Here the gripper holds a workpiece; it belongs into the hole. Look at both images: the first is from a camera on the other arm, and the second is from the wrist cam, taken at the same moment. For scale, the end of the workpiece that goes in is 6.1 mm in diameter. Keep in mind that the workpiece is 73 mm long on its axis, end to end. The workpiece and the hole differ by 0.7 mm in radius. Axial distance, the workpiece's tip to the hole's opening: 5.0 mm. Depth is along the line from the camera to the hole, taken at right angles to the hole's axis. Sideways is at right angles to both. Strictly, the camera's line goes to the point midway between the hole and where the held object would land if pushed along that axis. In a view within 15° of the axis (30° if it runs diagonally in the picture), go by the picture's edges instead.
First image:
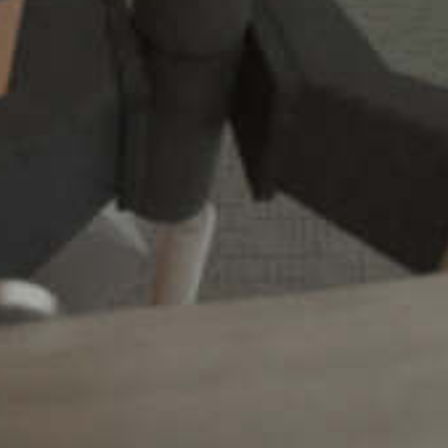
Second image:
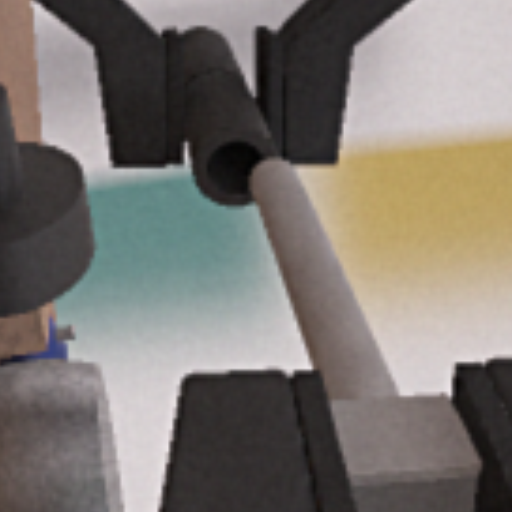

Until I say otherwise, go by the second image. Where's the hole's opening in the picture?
(236, 168)

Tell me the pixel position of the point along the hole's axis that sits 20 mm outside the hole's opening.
(256, 229)

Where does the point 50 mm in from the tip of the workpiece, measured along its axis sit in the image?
(351, 372)

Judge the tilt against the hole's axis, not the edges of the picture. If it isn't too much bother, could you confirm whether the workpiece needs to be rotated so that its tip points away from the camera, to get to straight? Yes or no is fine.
No

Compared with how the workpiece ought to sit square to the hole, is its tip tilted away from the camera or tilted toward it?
Away from the camera

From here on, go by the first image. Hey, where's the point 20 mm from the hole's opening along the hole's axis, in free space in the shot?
(149, 272)

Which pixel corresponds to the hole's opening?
(164, 187)

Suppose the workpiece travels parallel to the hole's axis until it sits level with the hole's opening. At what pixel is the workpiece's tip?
(197, 187)

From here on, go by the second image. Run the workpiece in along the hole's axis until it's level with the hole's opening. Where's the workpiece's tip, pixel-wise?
(268, 165)

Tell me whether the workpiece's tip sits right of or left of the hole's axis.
Right

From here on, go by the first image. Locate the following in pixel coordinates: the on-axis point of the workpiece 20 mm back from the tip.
(174, 292)

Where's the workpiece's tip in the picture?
(192, 210)

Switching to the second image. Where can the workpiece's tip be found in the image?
(273, 179)
